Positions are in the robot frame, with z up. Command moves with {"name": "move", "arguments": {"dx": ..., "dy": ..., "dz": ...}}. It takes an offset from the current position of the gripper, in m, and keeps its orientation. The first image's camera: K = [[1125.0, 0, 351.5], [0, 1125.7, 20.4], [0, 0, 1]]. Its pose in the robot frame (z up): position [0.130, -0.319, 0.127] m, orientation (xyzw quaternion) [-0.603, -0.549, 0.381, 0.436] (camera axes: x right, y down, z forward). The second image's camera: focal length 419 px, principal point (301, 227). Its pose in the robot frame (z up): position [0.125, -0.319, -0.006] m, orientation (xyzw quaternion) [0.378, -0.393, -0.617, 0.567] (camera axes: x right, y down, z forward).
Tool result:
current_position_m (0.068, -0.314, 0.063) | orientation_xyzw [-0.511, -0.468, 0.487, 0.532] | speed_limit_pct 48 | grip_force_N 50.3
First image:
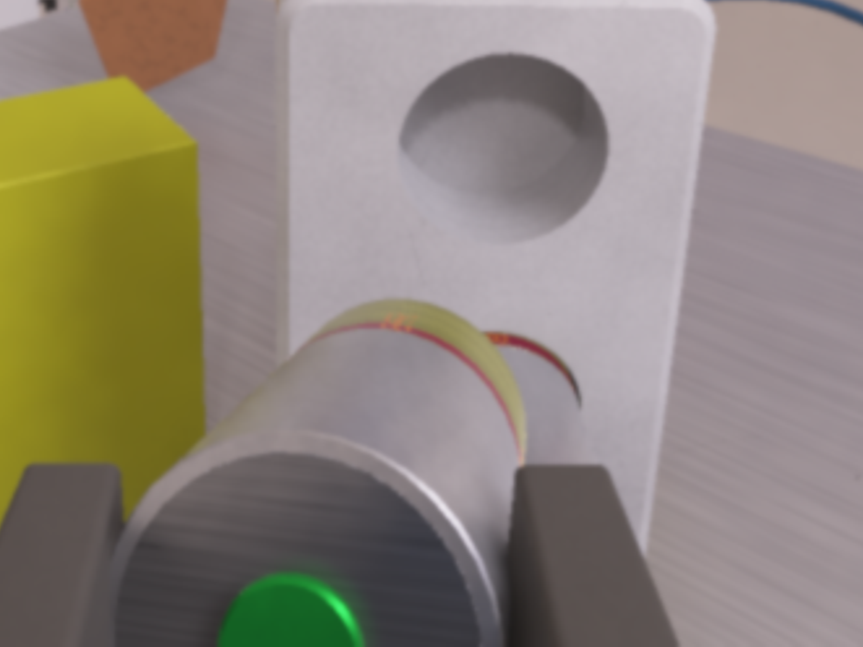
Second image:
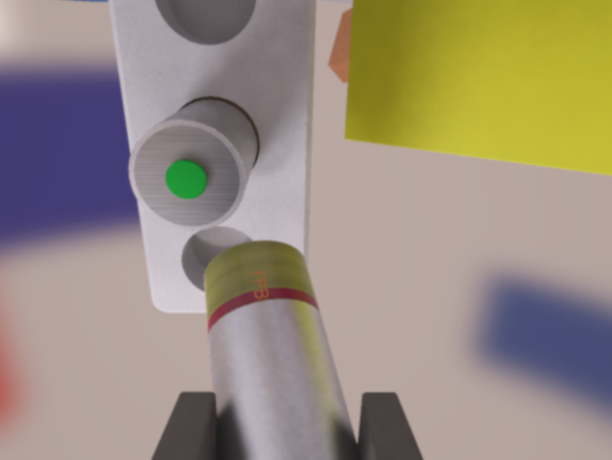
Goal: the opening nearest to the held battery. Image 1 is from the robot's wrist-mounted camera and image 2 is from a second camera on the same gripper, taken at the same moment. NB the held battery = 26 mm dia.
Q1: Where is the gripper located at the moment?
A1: (0.068, -0.314, 0.063)
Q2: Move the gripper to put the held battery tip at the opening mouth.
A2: {"name": "move", "arguments": {"dx": -0.032, "dy": 0.018, "dz": 0.015}}
